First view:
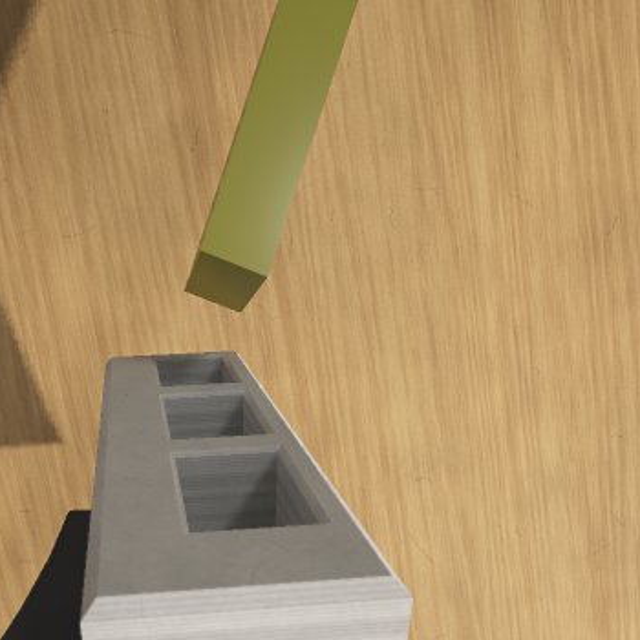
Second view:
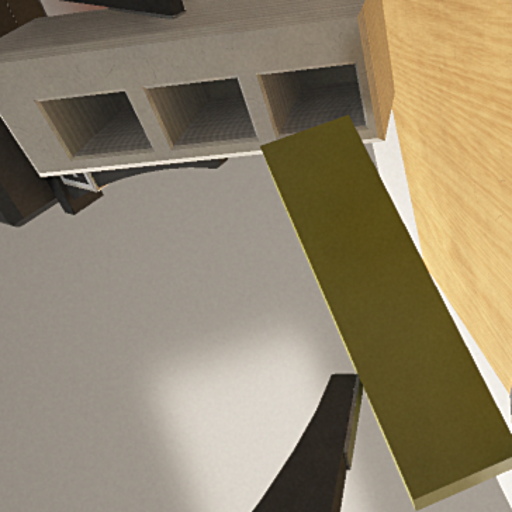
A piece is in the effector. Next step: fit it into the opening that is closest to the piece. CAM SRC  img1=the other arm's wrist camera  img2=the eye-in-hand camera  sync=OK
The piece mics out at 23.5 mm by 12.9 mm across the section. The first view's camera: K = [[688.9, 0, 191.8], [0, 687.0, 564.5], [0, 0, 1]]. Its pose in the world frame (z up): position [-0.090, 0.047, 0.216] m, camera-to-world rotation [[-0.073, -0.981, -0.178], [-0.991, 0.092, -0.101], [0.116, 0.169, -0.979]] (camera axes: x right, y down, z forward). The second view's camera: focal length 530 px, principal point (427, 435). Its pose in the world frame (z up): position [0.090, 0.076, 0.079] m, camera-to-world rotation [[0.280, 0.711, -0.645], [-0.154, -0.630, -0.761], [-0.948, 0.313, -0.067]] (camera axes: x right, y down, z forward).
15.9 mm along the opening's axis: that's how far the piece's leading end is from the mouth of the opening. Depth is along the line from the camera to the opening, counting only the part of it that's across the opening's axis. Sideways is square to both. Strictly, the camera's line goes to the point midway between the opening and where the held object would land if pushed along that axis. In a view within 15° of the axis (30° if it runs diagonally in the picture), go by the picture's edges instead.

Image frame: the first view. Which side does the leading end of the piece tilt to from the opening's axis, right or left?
Left
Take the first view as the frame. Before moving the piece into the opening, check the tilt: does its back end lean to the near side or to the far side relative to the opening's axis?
Far side
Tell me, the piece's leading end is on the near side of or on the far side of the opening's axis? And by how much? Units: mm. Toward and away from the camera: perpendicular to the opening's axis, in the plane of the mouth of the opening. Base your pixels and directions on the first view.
Far side, 0.8 mm
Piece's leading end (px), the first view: (222, 284)
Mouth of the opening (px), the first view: (193, 368)
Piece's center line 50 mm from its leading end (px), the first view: (303, 34)
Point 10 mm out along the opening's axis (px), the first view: (192, 317)
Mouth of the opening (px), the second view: (314, 102)
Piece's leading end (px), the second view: (310, 151)
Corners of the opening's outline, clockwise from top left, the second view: (259, 75), (354, 64), (365, 126), (278, 135)
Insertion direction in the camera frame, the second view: [0.04, -0.77, 0.63]
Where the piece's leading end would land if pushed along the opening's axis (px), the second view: (320, 126)
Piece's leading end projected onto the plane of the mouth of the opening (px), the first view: (223, 366)
